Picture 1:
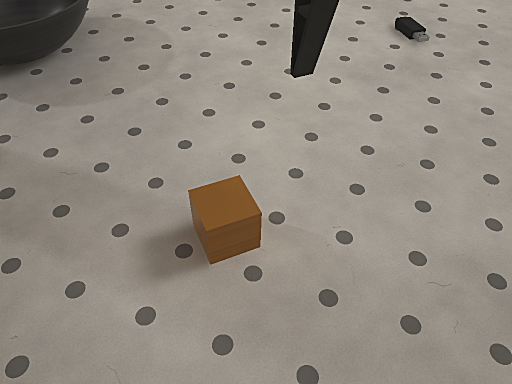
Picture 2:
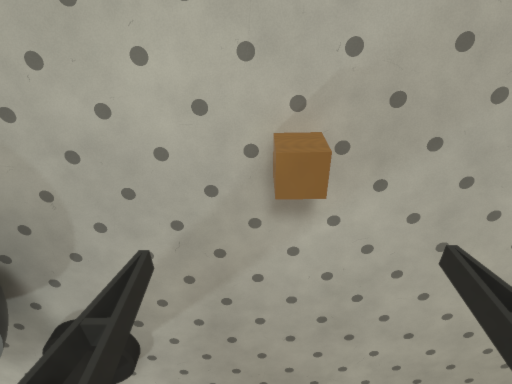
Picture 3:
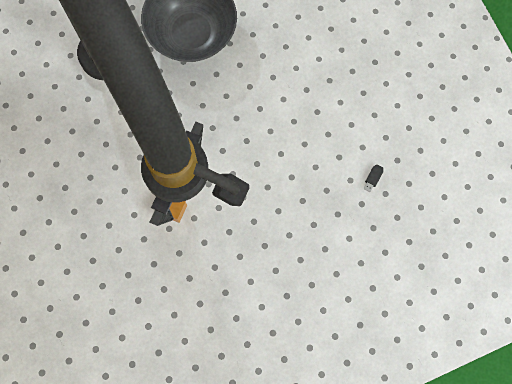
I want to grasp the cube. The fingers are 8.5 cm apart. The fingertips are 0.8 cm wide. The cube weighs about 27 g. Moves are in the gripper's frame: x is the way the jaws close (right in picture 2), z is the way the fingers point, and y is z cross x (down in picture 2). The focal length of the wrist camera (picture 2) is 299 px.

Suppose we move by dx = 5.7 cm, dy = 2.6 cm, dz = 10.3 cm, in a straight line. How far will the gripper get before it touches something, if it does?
About 10.4 cm

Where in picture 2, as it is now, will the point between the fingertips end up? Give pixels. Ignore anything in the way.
(367, 169)

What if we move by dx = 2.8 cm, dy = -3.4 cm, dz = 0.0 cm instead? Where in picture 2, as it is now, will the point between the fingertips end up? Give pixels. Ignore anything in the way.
(421, 146)

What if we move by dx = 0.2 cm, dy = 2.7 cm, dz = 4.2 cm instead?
(288, 236)
